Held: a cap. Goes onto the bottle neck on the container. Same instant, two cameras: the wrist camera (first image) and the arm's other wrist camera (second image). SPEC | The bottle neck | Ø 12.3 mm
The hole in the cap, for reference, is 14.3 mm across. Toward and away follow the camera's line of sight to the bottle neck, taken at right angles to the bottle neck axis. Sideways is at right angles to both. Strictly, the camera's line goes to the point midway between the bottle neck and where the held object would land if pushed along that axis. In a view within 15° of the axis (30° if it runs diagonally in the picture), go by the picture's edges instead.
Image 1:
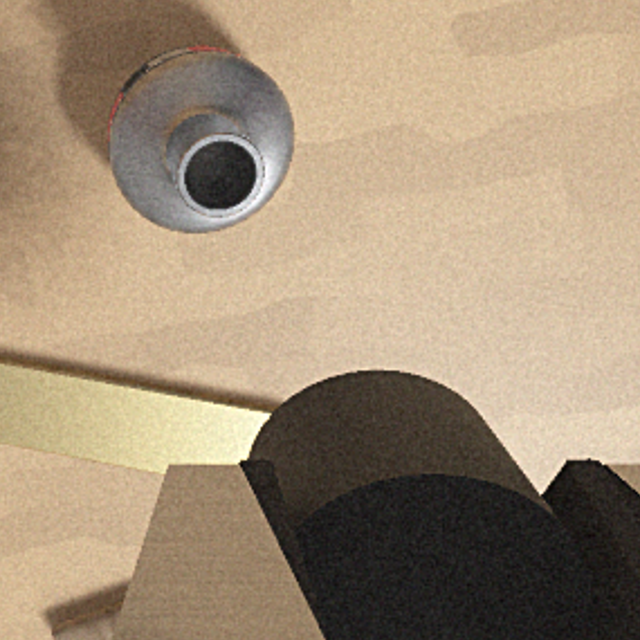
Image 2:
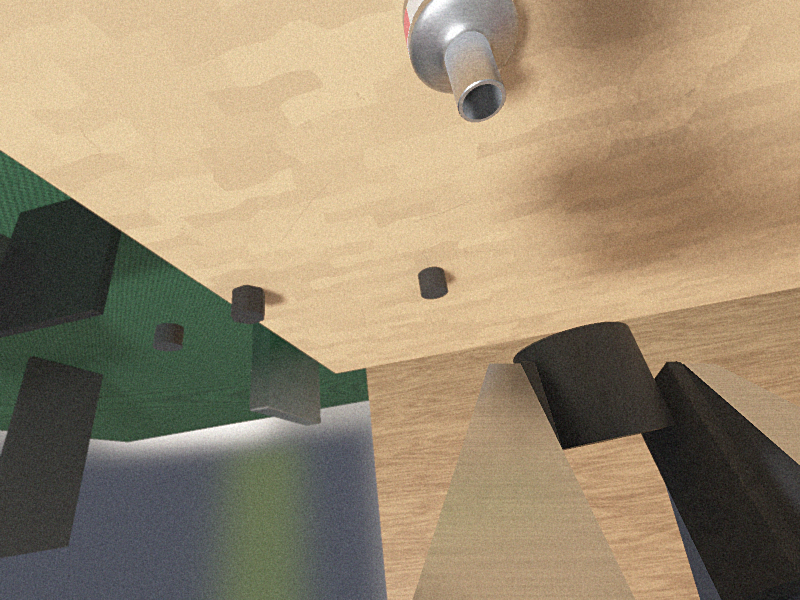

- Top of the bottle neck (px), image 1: (220, 175)
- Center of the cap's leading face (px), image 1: (367, 475)
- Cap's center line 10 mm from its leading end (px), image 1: (402, 555)
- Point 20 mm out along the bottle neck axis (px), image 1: (243, 210)
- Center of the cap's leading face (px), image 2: (567, 344)
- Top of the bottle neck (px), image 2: (482, 102)
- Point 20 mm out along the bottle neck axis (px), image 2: (500, 161)
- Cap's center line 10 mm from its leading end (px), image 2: (593, 407)
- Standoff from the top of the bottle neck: 67.2 mm
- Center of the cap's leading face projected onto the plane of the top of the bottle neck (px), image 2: (477, 70)
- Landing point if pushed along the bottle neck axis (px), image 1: (232, 234)
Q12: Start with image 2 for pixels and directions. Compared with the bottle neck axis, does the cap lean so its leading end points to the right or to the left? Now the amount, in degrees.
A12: 3 degrees left
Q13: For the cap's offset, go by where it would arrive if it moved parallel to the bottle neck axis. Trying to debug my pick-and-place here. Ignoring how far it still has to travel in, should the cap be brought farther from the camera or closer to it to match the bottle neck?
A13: Farther
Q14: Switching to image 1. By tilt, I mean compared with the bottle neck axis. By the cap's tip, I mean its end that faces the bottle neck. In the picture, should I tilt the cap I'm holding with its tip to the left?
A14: Yes
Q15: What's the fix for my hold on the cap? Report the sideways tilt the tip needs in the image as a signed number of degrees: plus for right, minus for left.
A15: -3°
